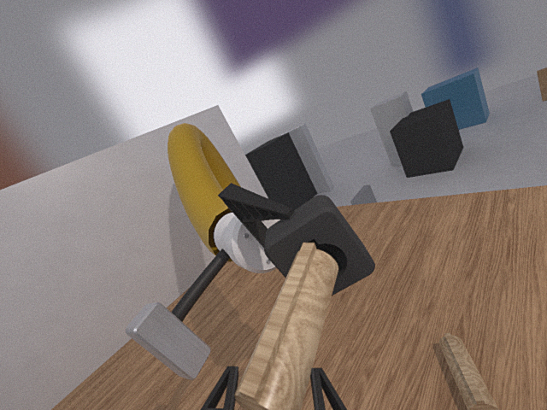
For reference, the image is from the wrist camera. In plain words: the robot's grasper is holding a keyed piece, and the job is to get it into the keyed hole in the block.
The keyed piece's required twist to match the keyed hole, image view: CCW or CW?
CCW
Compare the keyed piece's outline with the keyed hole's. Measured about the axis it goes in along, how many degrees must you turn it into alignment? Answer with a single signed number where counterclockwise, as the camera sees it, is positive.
+20 degrees
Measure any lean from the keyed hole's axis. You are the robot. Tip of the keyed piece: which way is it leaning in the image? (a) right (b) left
a
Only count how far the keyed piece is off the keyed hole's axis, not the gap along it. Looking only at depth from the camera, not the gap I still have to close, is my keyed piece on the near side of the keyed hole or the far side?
It's on the near side.
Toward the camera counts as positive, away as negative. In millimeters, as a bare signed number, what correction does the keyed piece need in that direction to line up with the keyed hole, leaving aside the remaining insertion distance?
-7.7
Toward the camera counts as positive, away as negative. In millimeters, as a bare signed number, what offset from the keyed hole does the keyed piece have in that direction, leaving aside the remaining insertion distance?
7.7
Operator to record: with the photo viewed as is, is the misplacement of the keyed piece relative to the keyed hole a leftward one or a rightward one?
Leftward
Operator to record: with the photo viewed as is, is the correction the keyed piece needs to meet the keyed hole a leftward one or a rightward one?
Rightward
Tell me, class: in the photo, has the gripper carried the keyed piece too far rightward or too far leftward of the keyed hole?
It has carried it too far leftward.
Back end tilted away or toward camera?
away
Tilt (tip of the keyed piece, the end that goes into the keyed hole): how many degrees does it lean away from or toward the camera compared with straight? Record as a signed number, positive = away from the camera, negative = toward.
-11°
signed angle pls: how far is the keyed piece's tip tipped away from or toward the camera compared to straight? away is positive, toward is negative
-11°
